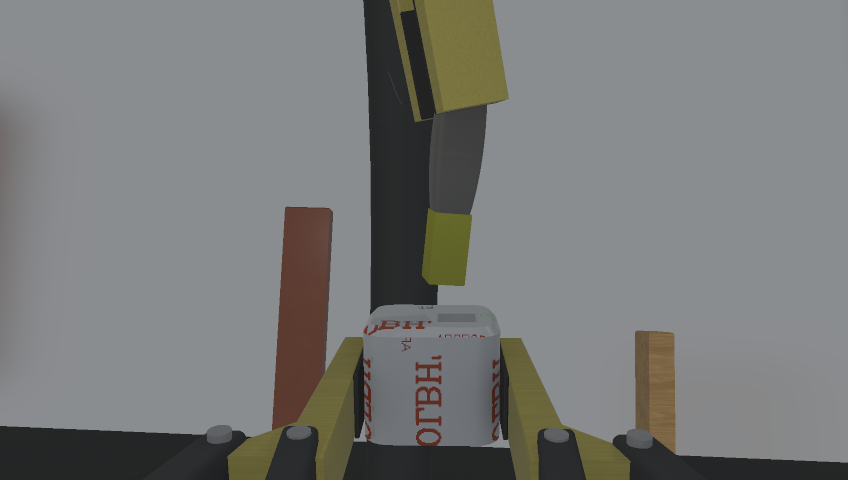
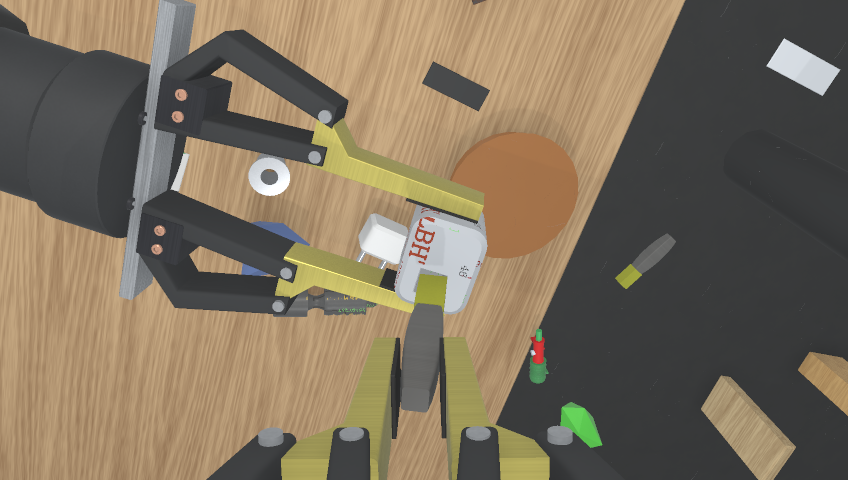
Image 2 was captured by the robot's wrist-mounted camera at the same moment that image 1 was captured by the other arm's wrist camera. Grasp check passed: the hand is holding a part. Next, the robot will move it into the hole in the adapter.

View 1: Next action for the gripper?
Swing the part's back end 6° to the left, pivoting on its tip. Twist it 13° clockwise, as seen from its back end. Move the part 4 mm to the right. Then guide it straight in.

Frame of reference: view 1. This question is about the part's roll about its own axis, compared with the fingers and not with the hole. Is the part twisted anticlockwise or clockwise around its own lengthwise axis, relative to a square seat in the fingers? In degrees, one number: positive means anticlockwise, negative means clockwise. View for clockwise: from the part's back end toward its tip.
-5
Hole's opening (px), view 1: (457, 316)
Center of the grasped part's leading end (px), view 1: (442, 281)
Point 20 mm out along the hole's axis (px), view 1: (457, 241)
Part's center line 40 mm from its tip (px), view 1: (458, 127)
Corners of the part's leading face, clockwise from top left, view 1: (422, 276), (455, 278), (463, 286), (429, 284)
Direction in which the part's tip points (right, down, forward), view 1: [-0.10, 0.99, 0.14]
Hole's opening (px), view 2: (430, 284)
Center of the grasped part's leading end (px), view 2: (432, 286)
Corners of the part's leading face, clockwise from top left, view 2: (420, 273), (446, 276), (444, 298), (418, 296)
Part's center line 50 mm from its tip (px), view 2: (418, 379)
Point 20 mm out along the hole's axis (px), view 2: (427, 309)
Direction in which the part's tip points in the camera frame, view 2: [0.10, -0.45, 0.89]
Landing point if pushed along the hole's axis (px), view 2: (433, 275)
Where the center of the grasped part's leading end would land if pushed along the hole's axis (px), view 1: (442, 316)

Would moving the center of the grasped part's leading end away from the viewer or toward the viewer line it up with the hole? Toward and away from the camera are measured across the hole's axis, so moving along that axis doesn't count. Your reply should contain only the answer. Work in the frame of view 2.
Away
